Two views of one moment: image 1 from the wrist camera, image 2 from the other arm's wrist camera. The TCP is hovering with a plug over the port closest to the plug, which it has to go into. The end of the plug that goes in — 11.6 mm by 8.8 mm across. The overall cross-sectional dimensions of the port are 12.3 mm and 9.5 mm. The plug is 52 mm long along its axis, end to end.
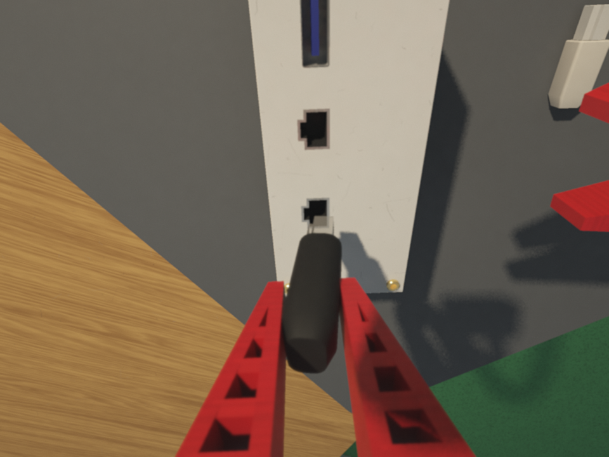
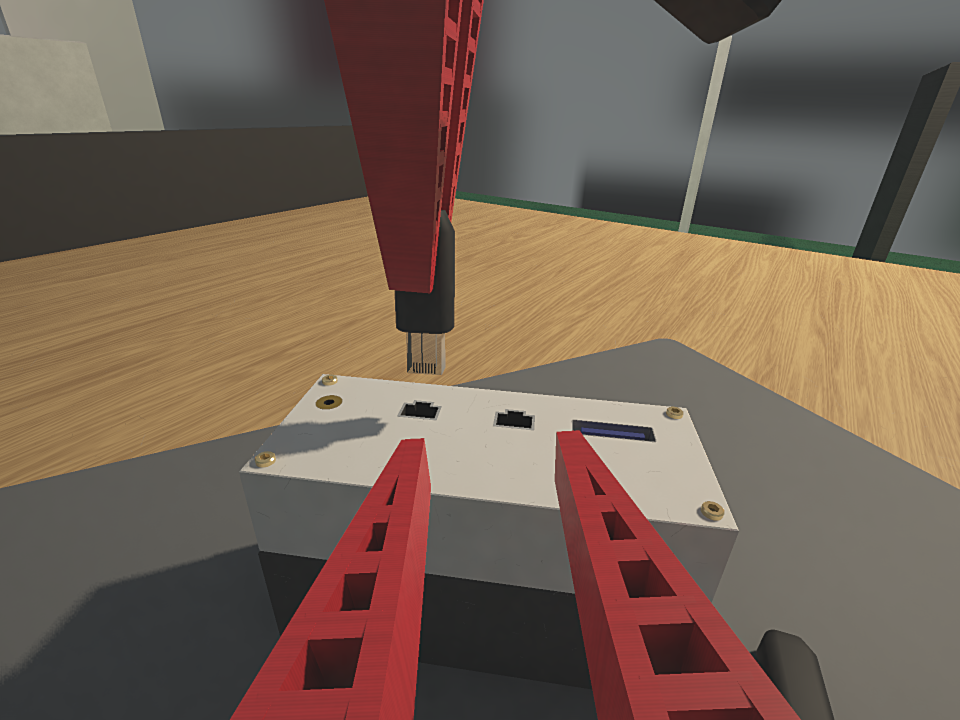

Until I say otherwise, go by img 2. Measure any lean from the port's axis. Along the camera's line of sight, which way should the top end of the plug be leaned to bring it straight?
Toward the camera

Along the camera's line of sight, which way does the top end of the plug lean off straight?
Away from the camera

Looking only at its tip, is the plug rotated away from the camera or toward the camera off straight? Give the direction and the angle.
Toward the camera, 9°

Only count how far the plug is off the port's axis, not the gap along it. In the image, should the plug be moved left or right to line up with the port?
Left

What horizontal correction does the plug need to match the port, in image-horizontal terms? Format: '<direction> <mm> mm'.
left 2.8 mm

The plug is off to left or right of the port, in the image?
Right

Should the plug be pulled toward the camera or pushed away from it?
pushed

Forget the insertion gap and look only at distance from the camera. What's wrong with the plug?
Too close to the camera.
